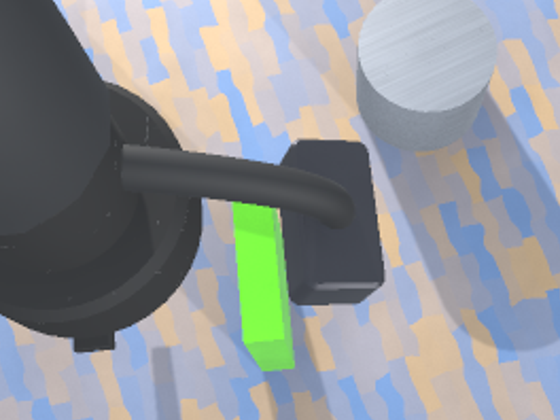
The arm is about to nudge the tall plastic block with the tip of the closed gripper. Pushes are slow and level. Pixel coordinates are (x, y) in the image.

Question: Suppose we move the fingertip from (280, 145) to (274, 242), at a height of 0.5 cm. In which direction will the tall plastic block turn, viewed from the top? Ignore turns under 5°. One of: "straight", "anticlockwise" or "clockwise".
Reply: straight
